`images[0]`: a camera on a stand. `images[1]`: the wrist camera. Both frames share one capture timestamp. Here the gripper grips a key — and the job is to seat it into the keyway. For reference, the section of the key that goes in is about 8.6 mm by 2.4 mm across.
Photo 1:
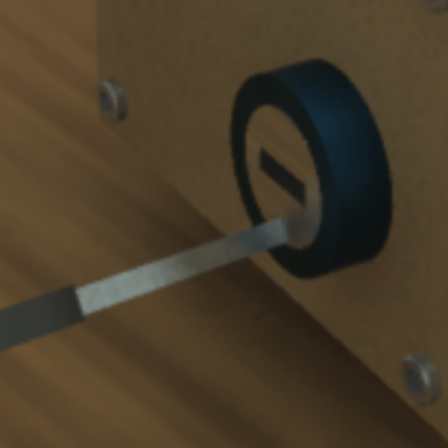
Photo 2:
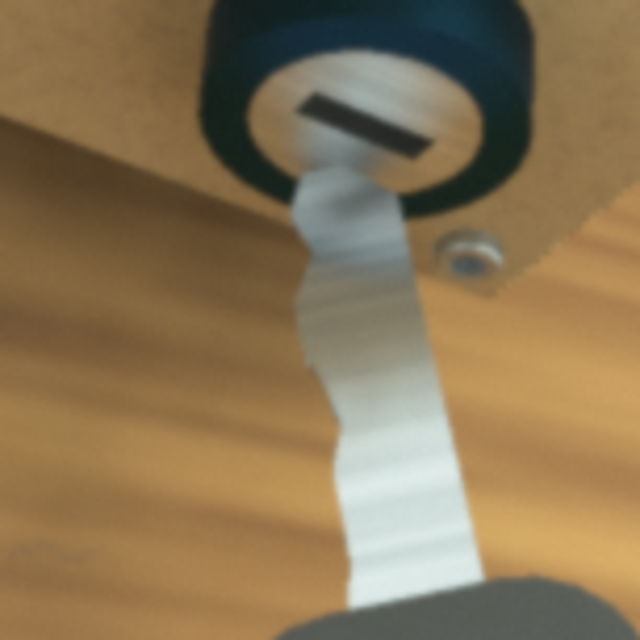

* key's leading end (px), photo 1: [280, 231]
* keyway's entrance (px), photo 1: [282, 176]
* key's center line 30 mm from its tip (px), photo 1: [41, 315]
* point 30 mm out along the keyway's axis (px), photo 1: [6, 260]
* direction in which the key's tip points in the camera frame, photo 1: [0.68, -0.14, 0.72]
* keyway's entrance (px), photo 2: [365, 126]
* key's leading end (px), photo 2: [324, 180]
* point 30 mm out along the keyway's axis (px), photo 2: [335, 557]
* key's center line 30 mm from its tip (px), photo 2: [411, 596]
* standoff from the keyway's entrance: 0 mm
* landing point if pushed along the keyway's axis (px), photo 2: [325, 173]
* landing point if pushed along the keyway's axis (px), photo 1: [284, 229]
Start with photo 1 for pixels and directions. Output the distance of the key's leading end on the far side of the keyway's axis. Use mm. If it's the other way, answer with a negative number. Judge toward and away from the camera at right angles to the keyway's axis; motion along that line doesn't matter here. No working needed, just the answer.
+3
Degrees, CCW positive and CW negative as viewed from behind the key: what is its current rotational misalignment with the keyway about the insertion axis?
37°
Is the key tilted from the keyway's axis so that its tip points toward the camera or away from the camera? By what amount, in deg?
away, 13°
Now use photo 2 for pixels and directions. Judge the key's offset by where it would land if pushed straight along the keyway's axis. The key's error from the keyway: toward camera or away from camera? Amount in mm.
Away from camera, 5 mm.
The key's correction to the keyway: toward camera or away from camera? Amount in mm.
Toward camera, 5 mm.
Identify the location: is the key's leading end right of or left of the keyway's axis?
left
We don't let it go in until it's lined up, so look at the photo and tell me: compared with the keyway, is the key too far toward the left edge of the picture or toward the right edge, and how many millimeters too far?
Toward the left edge, 2 mm
